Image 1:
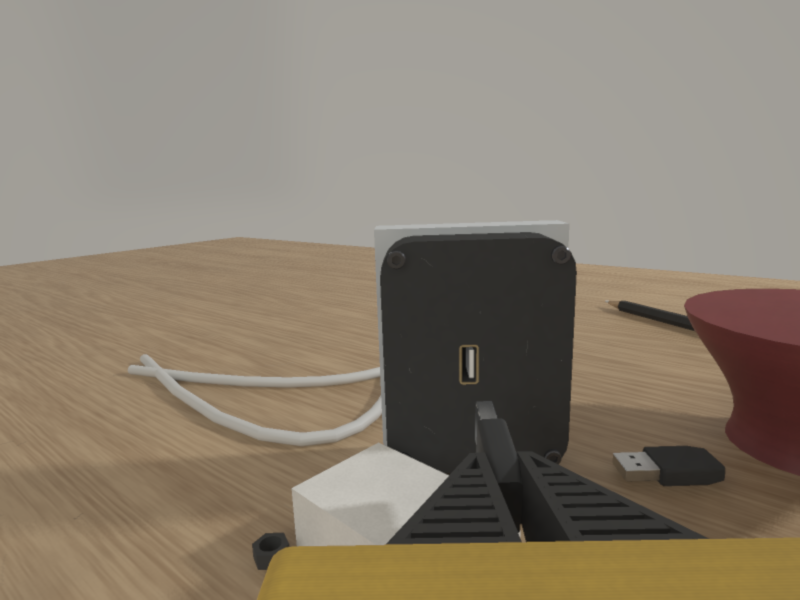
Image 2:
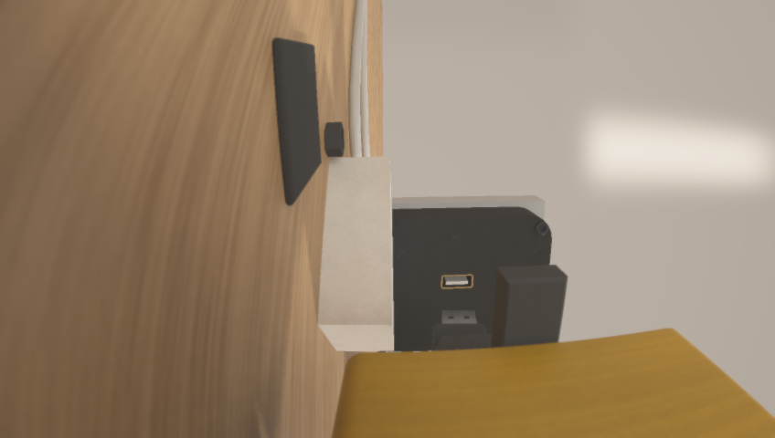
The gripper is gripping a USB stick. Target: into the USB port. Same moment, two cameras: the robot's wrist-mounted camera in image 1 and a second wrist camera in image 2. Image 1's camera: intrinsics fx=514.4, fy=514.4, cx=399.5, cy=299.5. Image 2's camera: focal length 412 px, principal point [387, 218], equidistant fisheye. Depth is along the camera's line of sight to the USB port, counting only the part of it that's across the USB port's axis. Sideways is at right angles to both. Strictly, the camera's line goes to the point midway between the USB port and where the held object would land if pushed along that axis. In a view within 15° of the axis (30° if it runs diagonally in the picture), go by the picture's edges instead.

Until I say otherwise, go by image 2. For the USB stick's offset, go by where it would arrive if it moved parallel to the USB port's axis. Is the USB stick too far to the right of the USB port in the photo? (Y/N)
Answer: N

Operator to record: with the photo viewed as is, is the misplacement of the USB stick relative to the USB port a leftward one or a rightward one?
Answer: Leftward

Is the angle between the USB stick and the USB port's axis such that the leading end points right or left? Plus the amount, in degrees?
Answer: 6° right

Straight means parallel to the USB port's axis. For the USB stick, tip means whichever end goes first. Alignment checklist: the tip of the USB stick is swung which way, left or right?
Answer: right

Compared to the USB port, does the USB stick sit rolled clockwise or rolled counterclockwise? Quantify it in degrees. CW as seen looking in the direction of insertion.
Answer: 0°

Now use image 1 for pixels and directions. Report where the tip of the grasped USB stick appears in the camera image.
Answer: [483, 419]

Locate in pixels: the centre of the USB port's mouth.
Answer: [469, 364]

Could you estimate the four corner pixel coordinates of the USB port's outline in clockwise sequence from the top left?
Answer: [461, 346], [476, 346], [476, 382], [461, 382]

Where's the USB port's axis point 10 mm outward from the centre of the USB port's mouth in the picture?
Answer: [472, 375]

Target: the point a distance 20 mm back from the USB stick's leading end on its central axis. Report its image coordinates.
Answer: [496, 466]

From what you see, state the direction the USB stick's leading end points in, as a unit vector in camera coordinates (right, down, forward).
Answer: [0.00, -0.34, 0.94]

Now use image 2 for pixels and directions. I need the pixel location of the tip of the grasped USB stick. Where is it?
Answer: [458, 315]

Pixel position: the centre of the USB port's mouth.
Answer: [457, 281]

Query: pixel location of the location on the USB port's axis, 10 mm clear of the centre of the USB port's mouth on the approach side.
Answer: [460, 290]

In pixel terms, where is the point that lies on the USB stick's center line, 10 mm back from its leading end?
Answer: [458, 329]

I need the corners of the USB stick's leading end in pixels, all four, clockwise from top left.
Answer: [441, 309], [475, 310], [474, 321], [441, 321]

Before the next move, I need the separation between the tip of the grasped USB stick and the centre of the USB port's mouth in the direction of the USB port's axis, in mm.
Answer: 32

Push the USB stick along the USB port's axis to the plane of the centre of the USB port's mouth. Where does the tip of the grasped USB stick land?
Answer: [447, 282]

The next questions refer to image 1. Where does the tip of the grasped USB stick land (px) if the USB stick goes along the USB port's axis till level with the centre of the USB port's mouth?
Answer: [469, 376]
